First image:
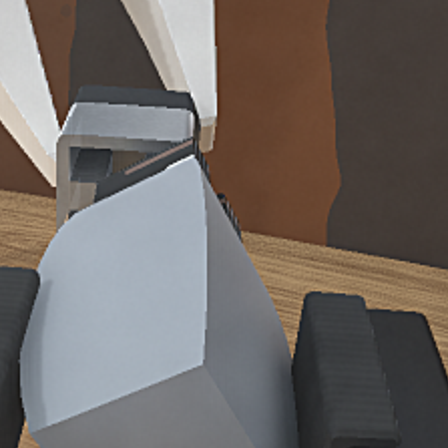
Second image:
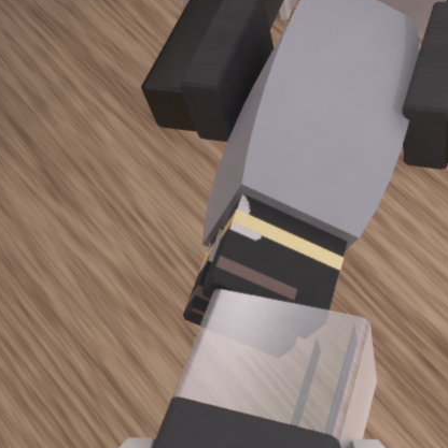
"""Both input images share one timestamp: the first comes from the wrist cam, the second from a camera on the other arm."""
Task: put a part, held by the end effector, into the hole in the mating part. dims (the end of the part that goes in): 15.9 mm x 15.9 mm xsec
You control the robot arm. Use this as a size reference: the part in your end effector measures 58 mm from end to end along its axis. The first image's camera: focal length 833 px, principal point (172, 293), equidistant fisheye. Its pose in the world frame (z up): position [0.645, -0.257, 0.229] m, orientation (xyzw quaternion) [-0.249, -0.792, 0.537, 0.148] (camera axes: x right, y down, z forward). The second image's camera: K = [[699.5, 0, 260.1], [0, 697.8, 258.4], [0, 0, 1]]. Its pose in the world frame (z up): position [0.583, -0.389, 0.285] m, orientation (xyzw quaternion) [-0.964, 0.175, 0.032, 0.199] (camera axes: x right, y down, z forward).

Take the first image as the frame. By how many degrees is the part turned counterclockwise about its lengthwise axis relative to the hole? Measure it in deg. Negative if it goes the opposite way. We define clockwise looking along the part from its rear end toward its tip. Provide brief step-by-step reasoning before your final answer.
Across its tip, its midline runs from (125, 220) to (214, 179)
Matched to the hole, that would run from (119, 196) to (218, 203)
So it's rolled about 31° counterclockwise
Answer: 31
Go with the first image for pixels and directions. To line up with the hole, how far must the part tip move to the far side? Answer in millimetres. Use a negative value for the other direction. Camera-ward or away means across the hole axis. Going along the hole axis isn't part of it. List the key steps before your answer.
The first image: tip at (169, 200), hole at (121, 199)
The second image: tip at (248, 323), hole at (298, 339)
Let g be the gap along the axis, d the offset away from the first image's camera, and s the offset to the right in the first image
s ≈ 7.1 mm
In the first image it looks -1.3 mm out along the axis: 0.44 g + 0.9 d - 0.06 s = -1.3
In the second image it looks -0.1 mm out along the axis: 0.92 g - 0.37 d - 0.13 s = -0.1
Solving: g = 0.4 mm, d = -1.2 mm
Answer: 1.2
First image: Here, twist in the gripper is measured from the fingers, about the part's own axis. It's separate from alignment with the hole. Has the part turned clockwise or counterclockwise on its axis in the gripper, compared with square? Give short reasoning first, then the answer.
Across its tip, its midline runs from (125, 220) to (214, 179)
Square in the fingers, that would run from (119, 196) to (218, 203)
So it's rolled about 31° counterclockwise
Answer: counterclockwise
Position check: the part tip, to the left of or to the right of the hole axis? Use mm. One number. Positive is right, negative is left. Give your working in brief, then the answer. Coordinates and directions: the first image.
Tip at (169, 200), hole at (121, 199)
Gap along the axis ≈ 0.5 mm
Pushed straight in, it lands at (169, 198)
Its miss has a component of 46.8 px right
Scale that way ≈ 6.59 px/mm
Offset = 46.8 / 6.59 = 7.1 mm
Answer: 7.1
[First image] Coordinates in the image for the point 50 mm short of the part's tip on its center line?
(165, 417)
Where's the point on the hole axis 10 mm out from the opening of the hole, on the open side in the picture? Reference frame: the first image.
(115, 230)
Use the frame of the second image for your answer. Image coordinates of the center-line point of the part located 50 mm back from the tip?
(332, 66)
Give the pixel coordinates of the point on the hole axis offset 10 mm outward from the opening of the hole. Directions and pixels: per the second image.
(318, 276)
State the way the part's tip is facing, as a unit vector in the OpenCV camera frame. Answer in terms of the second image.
[-0.28, 0.83, -0.48]
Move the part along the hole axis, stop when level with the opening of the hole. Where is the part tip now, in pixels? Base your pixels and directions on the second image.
(247, 326)
